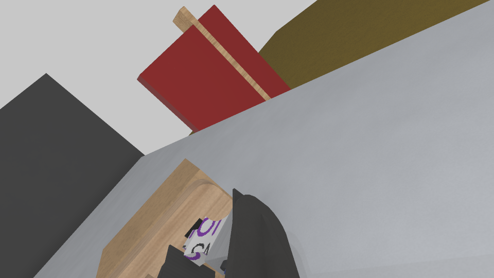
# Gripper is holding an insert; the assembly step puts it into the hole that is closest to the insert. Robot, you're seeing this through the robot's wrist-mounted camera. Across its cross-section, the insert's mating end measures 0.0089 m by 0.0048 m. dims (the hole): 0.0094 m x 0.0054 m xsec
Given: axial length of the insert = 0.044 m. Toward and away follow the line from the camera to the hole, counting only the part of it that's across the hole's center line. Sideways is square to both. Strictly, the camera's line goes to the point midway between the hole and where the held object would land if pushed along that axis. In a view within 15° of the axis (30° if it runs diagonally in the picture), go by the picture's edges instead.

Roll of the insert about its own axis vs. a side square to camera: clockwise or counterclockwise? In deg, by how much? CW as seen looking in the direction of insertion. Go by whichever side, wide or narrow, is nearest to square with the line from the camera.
36° clockwise
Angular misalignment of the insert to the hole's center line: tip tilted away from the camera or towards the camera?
Away
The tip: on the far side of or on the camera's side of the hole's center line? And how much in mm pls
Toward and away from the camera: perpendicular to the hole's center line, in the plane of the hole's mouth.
1 mm to the far side
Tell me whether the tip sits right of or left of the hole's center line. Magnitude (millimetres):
4 mm left
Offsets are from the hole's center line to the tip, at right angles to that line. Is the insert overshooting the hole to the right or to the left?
left
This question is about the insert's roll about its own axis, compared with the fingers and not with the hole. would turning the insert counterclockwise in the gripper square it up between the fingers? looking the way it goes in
yes
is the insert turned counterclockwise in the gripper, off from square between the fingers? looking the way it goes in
no
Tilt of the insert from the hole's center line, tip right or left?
Left
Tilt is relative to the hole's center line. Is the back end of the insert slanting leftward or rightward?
It slants rightward.
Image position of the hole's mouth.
(196, 230)
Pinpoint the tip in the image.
(191, 241)
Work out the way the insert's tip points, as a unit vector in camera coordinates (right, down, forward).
[-0.62, 0.28, 0.74]
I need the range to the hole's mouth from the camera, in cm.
14.8 cm
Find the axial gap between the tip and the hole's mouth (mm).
5
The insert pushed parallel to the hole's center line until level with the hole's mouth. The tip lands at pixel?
(189, 237)
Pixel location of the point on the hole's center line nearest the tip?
(199, 234)
